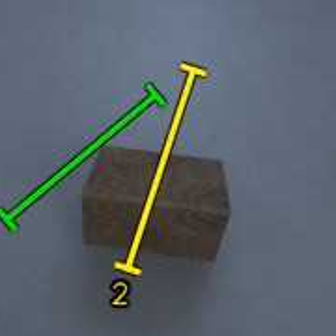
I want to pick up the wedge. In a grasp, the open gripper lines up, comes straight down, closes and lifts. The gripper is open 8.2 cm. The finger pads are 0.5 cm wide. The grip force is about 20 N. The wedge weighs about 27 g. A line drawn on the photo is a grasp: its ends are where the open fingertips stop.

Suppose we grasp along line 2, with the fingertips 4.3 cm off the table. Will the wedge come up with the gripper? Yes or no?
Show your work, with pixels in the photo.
Open fingertips: (127, 268) and (193, 69)
Way in: clear.
Between the pads: nothing. They close 0.6 cm short of it.
Answer: No
